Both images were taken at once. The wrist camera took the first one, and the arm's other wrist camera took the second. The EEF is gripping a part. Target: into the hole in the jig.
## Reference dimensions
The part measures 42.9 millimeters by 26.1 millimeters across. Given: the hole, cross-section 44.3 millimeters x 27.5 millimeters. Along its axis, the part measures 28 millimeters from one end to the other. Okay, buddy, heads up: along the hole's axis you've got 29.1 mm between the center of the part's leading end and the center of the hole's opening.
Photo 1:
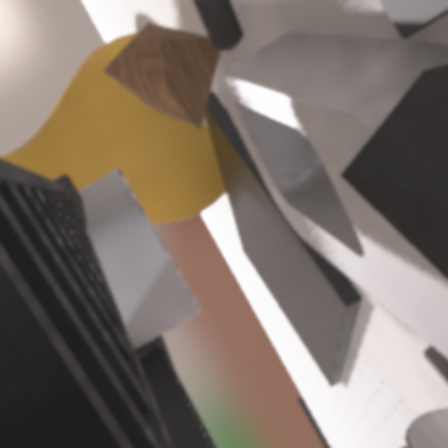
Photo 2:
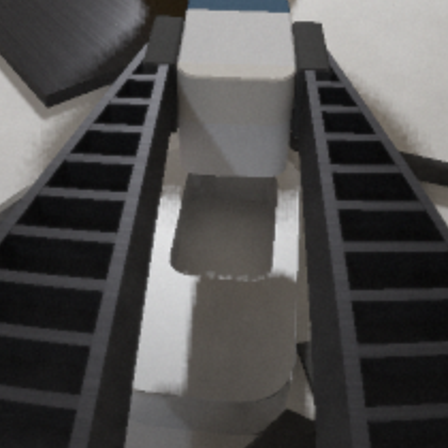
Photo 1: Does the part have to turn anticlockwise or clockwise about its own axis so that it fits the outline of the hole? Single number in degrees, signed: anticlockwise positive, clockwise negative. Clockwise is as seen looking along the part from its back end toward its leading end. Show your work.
Across its leading end, its midline runs from (127, 182) to (184, 280)
Matched to the hole, that would run from (128, 183) to (183, 278)
So it's rolled about 4° anticlockwise
Answer: -4
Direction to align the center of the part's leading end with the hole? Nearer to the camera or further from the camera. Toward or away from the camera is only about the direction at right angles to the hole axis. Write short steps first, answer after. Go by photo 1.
Photo 1: leading end at (156, 232), hole at (292, 172)
Photo 2: leading end at (234, 122), hole at (227, 218)
Let g be the gap along the axis, d the offset away from photo 1's camera, and s the offset downward in photo 1
s ≈ -3.0 mm
In photo 1 it looks 29.7 mm out along the axis: 0.98 g + 0.2 d = 29.7
In photo 2 it looks 25.0 mm out along the axis: 0.7 g + 0.68 d - 0.21 s = 25.0
Solving: g = 29.1 mm, d = 5.9 mm
Answer: Nearer
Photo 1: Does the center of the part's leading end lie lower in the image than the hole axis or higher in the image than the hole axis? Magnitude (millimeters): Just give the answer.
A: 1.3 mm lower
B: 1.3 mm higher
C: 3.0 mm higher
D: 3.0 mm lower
C
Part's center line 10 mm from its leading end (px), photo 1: (115, 255)
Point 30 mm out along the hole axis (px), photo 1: (160, 247)
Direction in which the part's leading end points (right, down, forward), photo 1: [0.86, -0.50, -0.11]
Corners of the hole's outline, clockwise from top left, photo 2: (189, 163), (278, 171), (271, 283), (165, 273)
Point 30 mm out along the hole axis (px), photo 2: (229, 135)
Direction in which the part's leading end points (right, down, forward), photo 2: [-0.02, 0.85, 0.53]
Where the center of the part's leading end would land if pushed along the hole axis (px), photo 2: (231, 203)
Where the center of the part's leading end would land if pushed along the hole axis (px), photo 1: (279, 162)
